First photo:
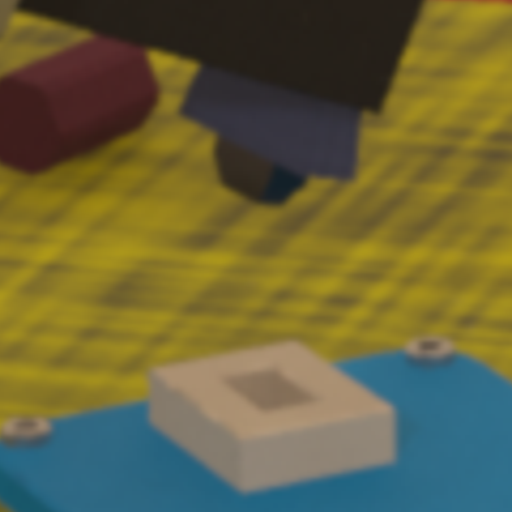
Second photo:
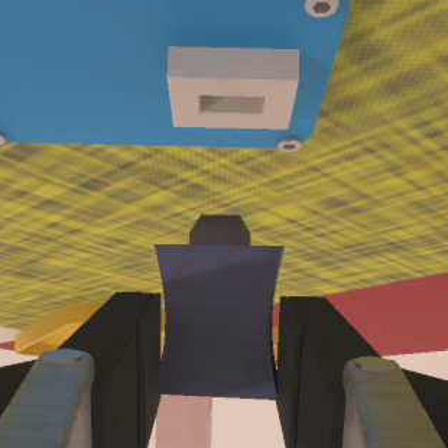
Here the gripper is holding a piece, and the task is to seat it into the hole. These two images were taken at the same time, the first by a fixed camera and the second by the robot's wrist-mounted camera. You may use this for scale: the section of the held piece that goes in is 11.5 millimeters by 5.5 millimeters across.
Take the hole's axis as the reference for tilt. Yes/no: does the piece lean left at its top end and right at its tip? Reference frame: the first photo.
no
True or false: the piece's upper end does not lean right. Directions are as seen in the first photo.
false
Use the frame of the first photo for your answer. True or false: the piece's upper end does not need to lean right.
true
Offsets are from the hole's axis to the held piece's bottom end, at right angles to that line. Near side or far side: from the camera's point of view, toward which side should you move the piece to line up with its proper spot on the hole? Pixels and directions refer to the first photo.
Far side
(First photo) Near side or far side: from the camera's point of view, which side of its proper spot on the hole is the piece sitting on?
Near side
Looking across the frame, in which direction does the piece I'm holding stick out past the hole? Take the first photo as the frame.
To the left.
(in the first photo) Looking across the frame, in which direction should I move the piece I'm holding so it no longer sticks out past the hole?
To the right.
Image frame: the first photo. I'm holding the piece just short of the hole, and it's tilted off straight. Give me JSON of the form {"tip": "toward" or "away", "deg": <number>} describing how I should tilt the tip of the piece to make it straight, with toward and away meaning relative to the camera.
{"tip": "away", "deg": 8}
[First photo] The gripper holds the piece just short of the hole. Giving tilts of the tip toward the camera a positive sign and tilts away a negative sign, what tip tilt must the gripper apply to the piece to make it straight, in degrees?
-8°
